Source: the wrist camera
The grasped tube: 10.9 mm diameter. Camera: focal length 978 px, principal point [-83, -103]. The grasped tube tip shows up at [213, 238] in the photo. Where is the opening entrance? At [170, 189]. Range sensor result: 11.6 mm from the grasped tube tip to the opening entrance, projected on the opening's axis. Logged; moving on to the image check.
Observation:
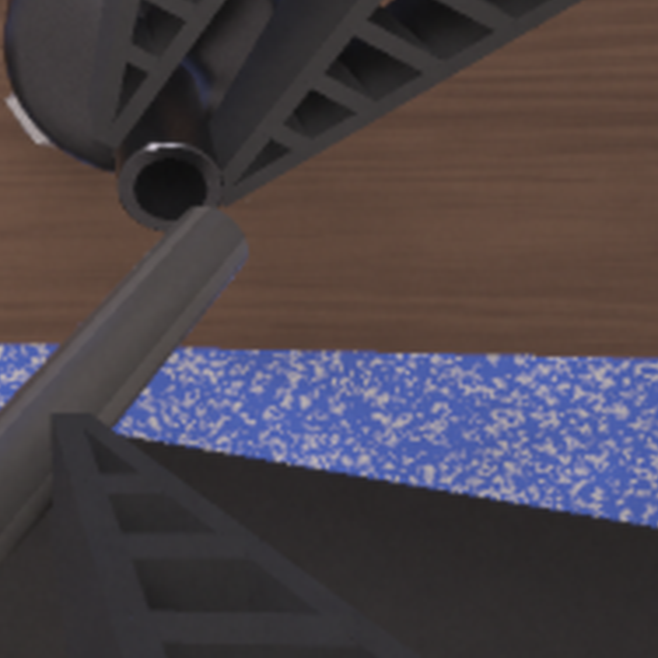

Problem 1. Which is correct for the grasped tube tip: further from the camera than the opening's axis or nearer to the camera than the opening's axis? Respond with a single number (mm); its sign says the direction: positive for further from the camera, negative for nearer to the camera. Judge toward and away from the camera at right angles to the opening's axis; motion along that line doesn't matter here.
2
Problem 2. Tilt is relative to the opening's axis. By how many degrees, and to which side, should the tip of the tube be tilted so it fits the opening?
32° to the left
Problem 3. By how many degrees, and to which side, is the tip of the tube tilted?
32° to the right
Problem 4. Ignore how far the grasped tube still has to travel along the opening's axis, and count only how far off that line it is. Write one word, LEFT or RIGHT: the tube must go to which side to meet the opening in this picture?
LEFT
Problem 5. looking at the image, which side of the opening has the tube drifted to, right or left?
right
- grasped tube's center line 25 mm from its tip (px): [132, 332]
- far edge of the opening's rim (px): [176, 220]
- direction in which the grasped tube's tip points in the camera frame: [0.65, -0.26, 0.71]
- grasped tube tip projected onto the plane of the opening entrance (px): [203, 194]
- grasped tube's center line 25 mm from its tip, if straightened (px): [241, 361]
